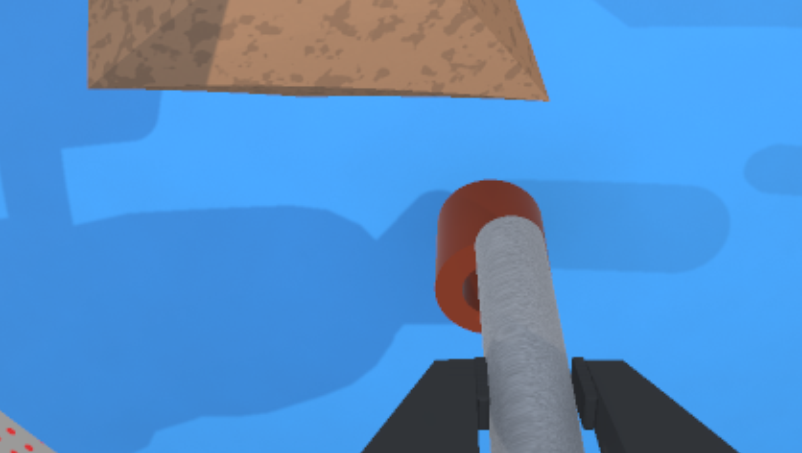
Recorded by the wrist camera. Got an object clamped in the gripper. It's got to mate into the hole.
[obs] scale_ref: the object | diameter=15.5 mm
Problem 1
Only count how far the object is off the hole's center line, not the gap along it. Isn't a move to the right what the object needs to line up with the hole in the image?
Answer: No
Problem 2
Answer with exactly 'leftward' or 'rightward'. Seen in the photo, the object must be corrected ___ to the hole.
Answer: leftward
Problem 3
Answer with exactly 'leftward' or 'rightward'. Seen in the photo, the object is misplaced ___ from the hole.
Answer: rightward
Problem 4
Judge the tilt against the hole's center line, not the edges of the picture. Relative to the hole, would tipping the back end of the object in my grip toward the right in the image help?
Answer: No
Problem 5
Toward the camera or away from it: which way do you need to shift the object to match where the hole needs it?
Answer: Away
